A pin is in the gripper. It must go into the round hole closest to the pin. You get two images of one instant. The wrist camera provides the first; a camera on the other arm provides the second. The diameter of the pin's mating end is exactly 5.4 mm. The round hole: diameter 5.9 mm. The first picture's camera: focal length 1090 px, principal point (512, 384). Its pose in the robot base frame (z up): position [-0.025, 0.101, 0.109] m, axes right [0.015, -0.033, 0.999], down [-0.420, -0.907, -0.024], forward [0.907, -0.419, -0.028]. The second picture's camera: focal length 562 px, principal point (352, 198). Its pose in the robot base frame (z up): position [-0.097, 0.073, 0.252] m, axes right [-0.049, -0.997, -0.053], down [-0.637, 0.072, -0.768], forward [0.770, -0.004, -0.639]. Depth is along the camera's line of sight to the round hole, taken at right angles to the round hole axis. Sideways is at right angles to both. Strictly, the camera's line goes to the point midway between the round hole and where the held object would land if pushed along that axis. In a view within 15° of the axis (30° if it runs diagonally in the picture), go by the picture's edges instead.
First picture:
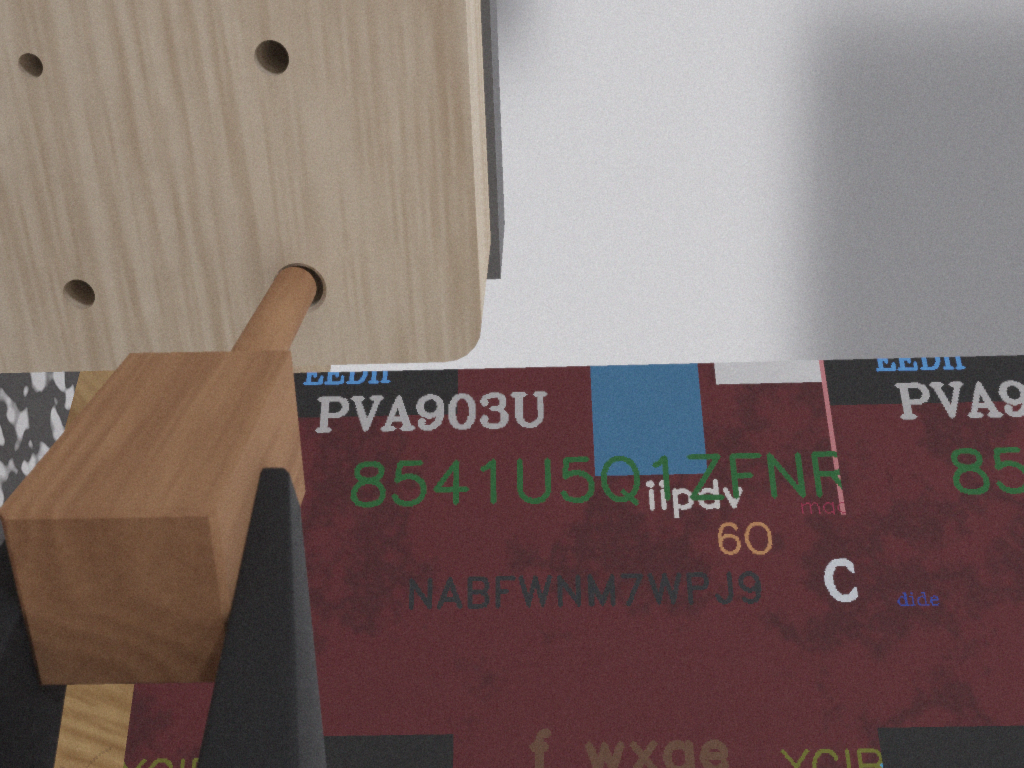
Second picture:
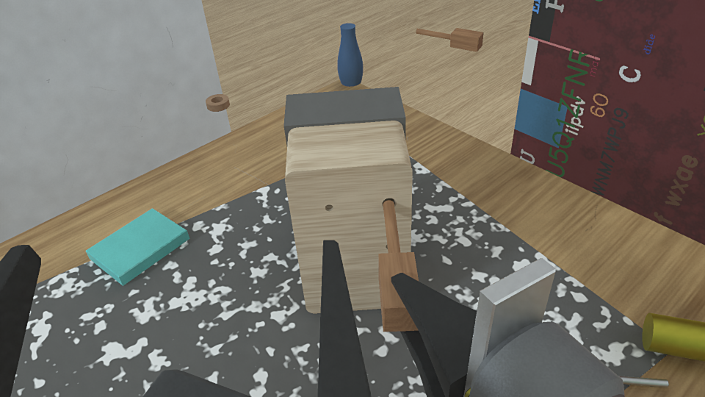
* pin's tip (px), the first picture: (295, 287)
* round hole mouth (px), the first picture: (299, 288)
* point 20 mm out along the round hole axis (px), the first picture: (265, 349)
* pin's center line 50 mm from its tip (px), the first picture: (194, 471)
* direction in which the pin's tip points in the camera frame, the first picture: [-0.01, -0.40, 0.92]
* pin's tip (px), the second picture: (388, 204)
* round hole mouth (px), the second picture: (389, 203)
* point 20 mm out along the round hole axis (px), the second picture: (393, 232)
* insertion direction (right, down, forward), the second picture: [-0.05, -0.64, 0.77]
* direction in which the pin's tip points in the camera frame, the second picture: [-0.03, -0.62, 0.78]
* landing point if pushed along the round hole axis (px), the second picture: (388, 204)
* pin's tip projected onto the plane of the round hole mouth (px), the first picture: (295, 286)
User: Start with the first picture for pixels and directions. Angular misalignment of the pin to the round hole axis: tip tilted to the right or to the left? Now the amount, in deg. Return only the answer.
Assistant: 0°
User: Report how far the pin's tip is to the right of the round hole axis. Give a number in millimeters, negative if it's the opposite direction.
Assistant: -0.6
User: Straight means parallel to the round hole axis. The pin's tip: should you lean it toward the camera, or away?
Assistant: toward
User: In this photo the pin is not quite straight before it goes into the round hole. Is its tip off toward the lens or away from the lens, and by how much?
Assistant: Away from the lens, 2°
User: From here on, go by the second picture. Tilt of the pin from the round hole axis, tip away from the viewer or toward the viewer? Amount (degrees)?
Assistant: away, 2°
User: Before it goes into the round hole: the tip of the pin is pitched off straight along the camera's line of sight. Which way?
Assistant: Away from the lens
